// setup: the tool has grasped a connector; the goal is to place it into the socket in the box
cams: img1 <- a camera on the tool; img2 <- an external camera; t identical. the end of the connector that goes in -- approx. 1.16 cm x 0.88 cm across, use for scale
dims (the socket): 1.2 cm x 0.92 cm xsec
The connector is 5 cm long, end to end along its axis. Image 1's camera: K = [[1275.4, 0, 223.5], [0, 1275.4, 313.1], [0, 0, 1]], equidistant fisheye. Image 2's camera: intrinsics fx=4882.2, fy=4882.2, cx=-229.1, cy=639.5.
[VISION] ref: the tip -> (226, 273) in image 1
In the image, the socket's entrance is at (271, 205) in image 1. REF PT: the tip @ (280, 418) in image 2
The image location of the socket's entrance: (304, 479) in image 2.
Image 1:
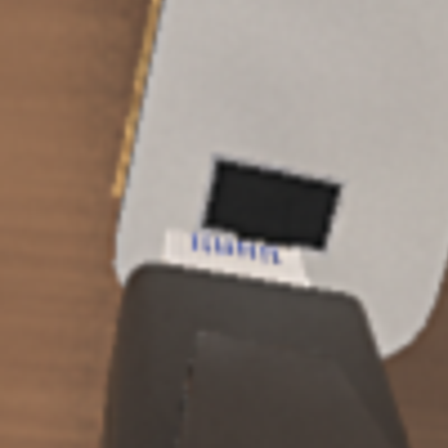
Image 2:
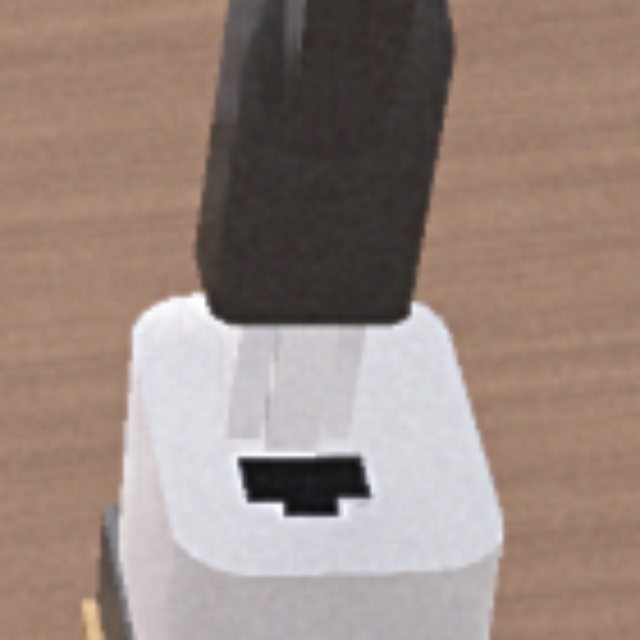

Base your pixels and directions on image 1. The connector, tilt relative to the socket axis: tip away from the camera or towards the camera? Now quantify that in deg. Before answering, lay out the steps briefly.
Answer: If it were straight, the connector would be seen about 23° from end-on
It's seen about 24° from end-on
Its back end leans 24 - 23 = 1° away from the camera, so its tip points towards the camera
So: towards, 1°
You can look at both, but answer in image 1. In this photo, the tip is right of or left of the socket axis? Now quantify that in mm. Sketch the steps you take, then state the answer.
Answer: Tip at (226, 273), socket at (271, 205)
Gap along the axis ≈ 10.0 mm
Pushed straight in, it lands at (226, 233)
Its miss has a component of 46.9 px left
Scale that way ≈ 10.62 px/mm
Offset = 46.9 / 10.62 = 4.4 mm
So: left, 4.4 mm
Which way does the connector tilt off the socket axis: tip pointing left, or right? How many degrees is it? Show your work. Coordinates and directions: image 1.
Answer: Tip at (226, 273)
10 mm back along its center line: (231, 323)
If it were straight, that would be at (226, 321)
The difference has a component of 5.1 px right
At about 12.47 px/mm, that's 5.1 / 12.47 = 0.4 mm
Its back end leans asin(0.4 / 10) = 2° that way, so its tip points left
So: left, 2°
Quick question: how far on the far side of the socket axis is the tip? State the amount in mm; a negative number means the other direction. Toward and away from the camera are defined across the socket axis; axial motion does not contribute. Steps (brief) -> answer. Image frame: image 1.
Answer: Image 1: tip at (226, 273), socket at (271, 205)
Image 2: tip at (280, 418), socket at (304, 479)
Let g be the gap along the axis, d the offset away from image 1's camera, and s the offset to the right in image 1
s ≈ -4.4 mm
In image 1 it looks 5.5 mm out along the axis: 0.34 g + 0.94 d + 0.05 s = 5.5
In image 2 it looks 5.4 mm out along the axis: 0.8 g - 0.54 d + 0.28 s = 5.4
Solving: g = 10.0 mm, d = 2.5 mm
So: +2.5
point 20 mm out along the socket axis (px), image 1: (280, 289)
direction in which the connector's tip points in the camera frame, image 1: [-0.04, -0.43, 0.90]
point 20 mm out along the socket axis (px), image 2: (322, 307)
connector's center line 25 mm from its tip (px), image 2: (314, 196)
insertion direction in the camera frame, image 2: [-0.01, 0.77, 0.64]
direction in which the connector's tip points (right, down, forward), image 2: [-0.06, 0.77, 0.64]
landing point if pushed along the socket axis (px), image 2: (272, 503)
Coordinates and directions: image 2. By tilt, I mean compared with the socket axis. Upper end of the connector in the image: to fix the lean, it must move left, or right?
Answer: left
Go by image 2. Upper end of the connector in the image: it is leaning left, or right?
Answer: right
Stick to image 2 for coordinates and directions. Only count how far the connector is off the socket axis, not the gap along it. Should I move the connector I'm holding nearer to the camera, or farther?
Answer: I should move it farther.
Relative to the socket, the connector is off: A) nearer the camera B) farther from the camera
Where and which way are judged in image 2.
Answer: A
